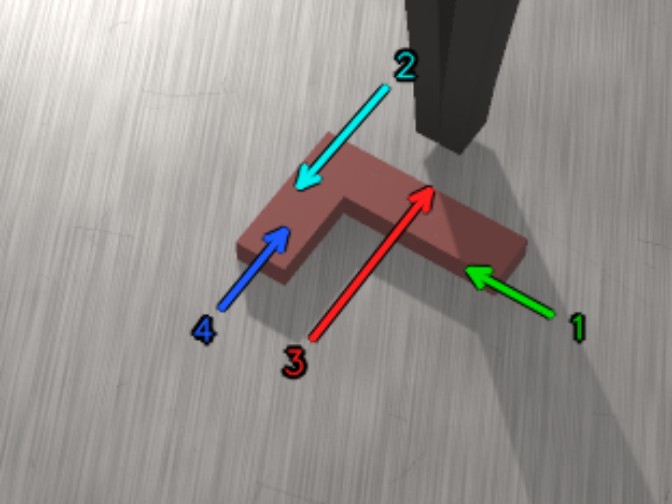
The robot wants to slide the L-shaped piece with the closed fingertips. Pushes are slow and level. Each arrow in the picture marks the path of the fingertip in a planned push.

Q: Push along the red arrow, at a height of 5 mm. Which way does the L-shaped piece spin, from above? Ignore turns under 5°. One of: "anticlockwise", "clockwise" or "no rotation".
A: anticlockwise
